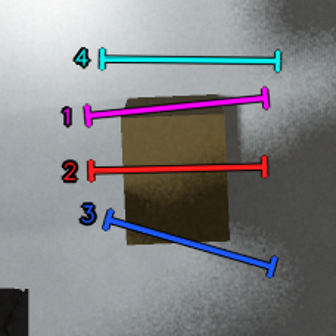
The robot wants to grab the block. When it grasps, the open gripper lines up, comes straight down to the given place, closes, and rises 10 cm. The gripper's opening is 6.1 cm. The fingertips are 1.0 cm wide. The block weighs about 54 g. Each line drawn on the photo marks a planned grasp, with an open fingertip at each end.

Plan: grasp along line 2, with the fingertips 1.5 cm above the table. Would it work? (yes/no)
yes
